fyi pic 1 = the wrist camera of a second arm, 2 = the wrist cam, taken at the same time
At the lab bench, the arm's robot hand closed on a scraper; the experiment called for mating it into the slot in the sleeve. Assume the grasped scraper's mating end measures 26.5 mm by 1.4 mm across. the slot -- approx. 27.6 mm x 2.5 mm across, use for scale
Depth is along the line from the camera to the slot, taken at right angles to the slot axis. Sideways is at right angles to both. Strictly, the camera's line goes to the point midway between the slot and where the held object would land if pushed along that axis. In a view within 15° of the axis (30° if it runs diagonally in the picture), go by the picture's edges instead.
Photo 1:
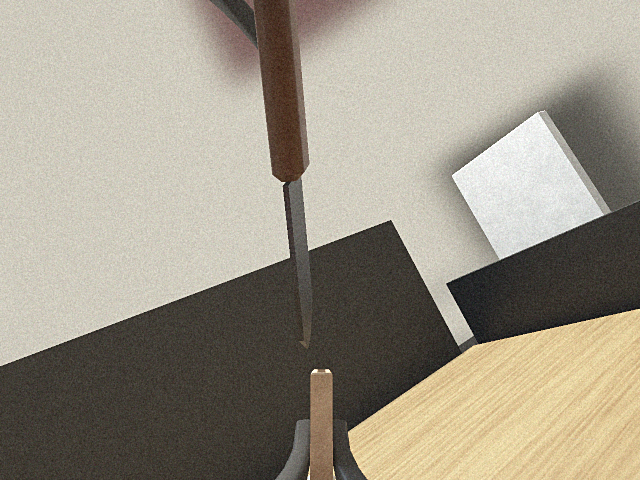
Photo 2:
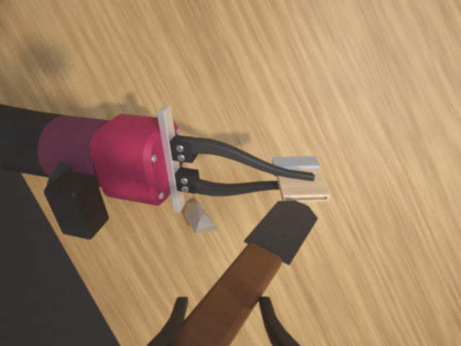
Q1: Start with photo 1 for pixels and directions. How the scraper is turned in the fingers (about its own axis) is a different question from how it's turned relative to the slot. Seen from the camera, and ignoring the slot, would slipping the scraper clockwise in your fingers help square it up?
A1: No
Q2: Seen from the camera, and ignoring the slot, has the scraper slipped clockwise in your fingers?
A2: Yes
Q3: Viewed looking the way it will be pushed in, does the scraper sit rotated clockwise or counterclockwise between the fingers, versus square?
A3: clockwise
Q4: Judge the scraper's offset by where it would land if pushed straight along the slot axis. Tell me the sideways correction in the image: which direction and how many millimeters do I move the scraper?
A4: Right, 3.9 mm
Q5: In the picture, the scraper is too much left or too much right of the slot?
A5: Too much left
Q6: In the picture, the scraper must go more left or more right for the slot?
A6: More right
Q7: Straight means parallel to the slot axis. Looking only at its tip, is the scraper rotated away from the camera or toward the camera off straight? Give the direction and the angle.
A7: Away from the camera, 34°
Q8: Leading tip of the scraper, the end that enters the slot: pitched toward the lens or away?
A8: Away
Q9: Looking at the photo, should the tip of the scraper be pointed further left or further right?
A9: It should be pointed further left.
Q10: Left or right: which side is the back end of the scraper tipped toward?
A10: Left
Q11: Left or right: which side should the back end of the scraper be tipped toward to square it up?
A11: Right
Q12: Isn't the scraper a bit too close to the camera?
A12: Yes
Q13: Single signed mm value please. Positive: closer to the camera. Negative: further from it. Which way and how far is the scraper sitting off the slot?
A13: 5.0
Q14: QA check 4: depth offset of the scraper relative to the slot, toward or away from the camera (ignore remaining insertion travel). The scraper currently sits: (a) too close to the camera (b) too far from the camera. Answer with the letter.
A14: a
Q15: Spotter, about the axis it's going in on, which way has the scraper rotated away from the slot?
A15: Clockwise
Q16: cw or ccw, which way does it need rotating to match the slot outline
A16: ccw
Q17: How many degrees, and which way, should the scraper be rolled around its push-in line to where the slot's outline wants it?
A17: 5° counterclockwise.
